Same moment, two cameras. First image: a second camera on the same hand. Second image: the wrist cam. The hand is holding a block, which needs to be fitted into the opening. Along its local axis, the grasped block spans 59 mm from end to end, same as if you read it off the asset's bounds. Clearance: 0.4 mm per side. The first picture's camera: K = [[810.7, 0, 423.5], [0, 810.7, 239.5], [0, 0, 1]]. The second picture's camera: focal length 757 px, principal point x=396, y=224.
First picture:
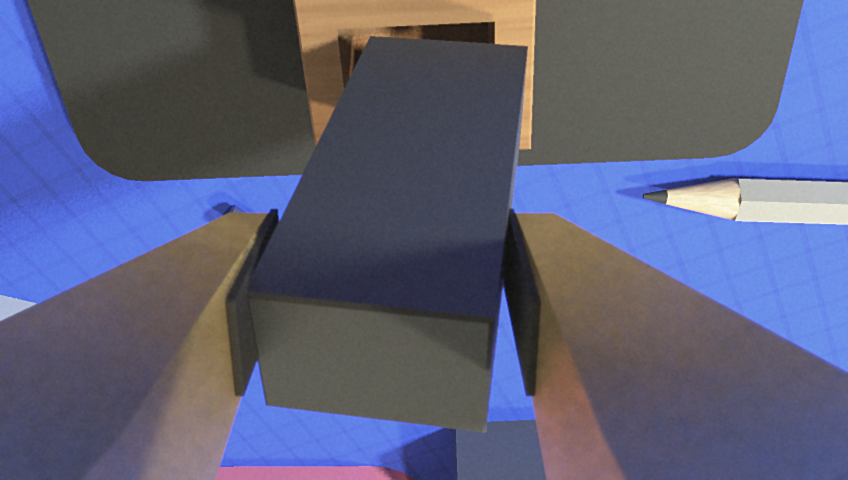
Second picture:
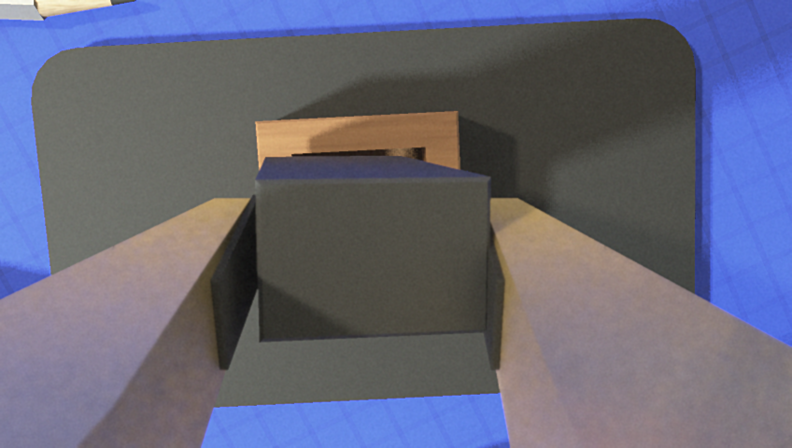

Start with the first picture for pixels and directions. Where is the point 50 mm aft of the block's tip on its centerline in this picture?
x=387, y=304

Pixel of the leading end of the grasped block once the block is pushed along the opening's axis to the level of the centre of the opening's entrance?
x=447, y=74

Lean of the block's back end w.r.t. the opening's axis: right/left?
left

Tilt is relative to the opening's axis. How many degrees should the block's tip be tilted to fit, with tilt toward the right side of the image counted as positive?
-9°

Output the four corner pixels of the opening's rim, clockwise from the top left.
x=336, y=29, x=495, y=21, x=494, y=119, x=348, y=126

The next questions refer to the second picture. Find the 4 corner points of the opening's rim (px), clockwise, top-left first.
x=291, y=153, x=425, y=147, x=429, y=239, x=297, y=246

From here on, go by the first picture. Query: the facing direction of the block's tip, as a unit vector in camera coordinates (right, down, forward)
[0.15, -0.61, 0.78]

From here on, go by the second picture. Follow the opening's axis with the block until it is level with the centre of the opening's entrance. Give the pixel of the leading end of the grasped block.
x=336, y=199

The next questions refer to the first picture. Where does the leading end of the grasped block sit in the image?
x=447, y=88

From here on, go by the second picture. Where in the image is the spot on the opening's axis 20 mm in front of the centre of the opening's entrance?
x=355, y=210

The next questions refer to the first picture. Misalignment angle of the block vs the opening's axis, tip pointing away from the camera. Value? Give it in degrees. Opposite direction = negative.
-1

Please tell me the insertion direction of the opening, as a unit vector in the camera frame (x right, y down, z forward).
[0.00, -0.61, 0.79]

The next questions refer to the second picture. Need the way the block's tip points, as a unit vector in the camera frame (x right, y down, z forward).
[-0.15, -0.13, 0.98]

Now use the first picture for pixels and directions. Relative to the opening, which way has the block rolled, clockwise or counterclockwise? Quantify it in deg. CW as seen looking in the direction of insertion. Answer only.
clockwise, 3 degrees

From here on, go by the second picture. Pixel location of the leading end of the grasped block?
x=334, y=202

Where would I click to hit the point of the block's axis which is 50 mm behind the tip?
x=366, y=245

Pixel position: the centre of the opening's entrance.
x=361, y=197

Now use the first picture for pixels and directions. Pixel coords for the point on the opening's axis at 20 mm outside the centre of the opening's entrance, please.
x=417, y=139

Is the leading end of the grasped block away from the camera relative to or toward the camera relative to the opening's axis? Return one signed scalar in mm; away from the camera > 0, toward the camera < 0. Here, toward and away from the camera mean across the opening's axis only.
-0.3

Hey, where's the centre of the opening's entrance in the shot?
x=418, y=76

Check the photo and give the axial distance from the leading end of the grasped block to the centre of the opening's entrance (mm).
5.2 mm

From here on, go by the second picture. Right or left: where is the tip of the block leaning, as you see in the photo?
left
